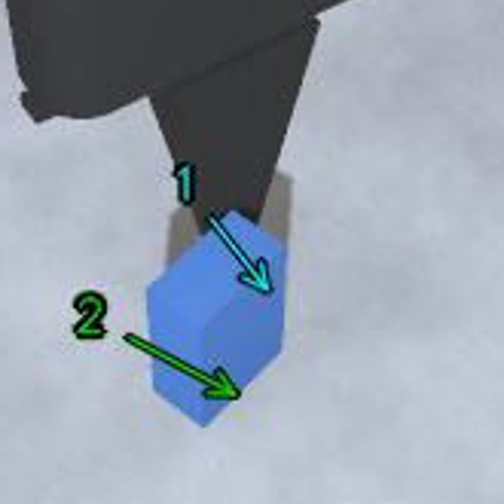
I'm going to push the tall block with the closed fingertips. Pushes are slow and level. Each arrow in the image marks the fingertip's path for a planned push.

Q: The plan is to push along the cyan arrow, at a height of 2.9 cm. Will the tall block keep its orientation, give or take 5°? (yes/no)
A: no
